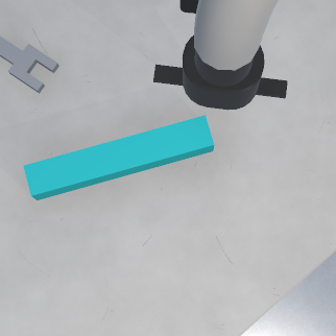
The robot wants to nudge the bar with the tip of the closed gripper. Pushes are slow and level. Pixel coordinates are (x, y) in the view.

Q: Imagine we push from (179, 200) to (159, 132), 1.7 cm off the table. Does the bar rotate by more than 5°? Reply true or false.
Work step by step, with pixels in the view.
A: In the view, it goes mostly up.
The center of mass is at (120, 158).
The push's line passes right of the center of mass.
Pushing up, right of the center of mass, turns it counterclockwise.
Answer: true
